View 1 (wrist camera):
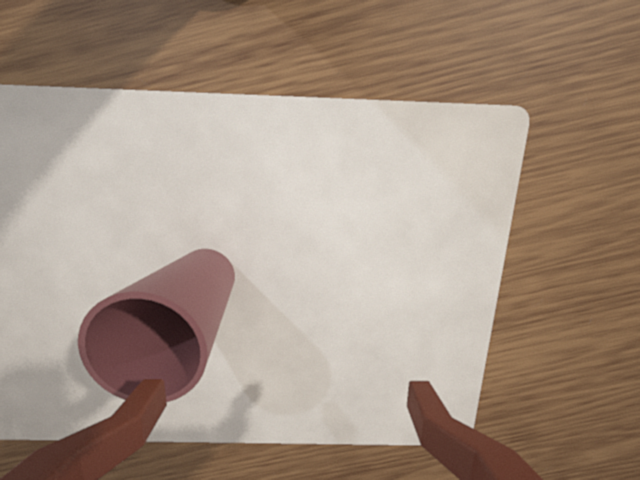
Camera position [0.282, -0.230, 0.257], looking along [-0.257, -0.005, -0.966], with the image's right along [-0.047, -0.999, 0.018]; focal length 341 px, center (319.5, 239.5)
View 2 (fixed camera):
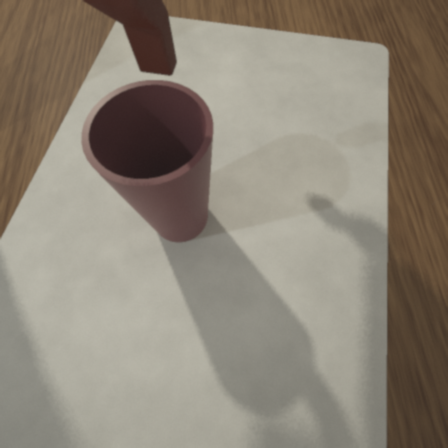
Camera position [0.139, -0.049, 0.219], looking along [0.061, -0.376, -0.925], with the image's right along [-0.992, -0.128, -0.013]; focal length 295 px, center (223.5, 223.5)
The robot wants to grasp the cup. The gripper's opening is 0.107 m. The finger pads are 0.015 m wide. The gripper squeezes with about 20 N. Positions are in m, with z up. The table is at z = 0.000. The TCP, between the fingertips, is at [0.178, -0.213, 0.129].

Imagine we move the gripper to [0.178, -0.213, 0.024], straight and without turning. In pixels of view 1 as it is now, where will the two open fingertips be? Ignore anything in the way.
[225, 295] and [370, 296]

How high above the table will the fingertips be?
0.024 m

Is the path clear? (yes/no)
no
